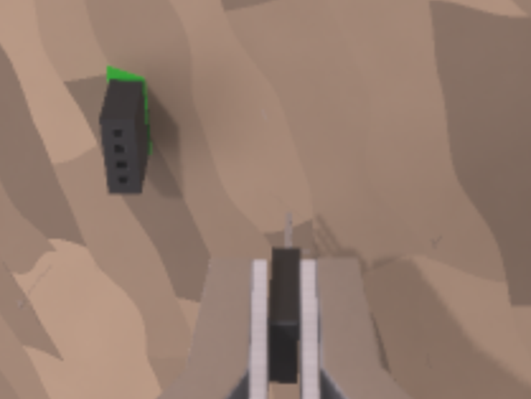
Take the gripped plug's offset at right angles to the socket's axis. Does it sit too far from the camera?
Yes.

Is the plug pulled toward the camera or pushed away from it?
pushed

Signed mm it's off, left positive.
-23.0 mm

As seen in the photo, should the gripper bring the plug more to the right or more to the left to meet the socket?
It should bring it more to the left.

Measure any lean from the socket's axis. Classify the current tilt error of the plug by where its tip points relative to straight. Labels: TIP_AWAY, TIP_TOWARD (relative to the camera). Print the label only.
TIP_TOWARD

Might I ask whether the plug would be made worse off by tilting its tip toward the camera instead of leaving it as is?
Yes
